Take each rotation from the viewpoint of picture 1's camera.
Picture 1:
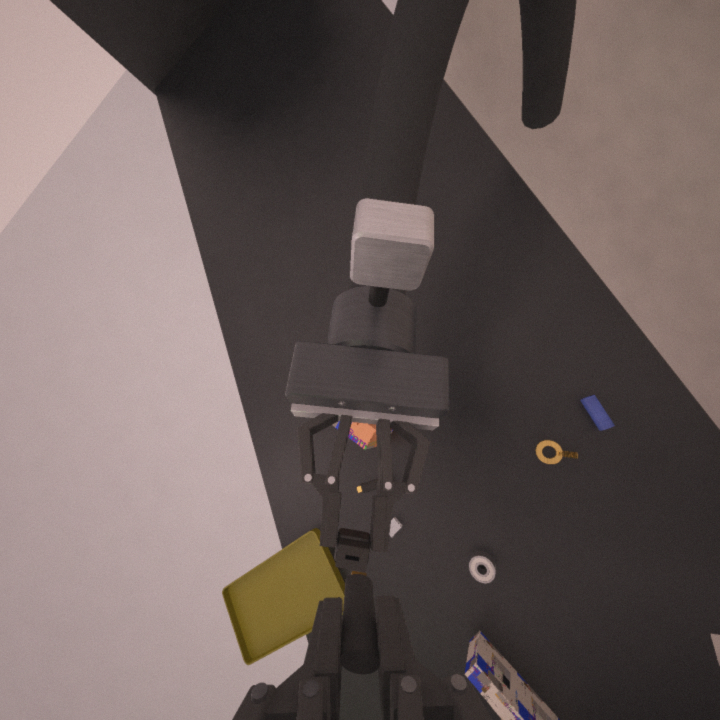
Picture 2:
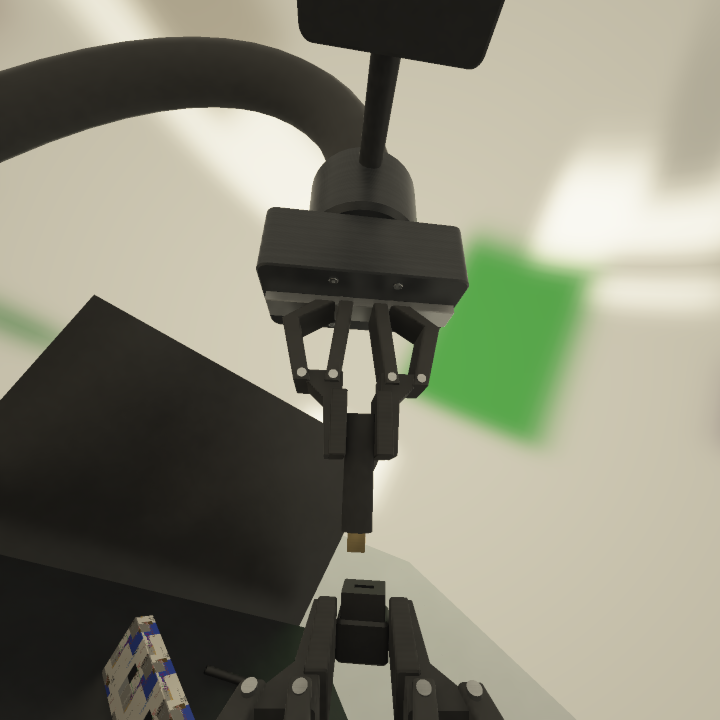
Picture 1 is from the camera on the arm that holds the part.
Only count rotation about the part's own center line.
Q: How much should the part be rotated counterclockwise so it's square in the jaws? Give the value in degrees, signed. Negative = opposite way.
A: 9
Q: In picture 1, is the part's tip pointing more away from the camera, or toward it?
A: away
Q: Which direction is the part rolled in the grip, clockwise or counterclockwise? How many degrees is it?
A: clockwise, 9 degrees
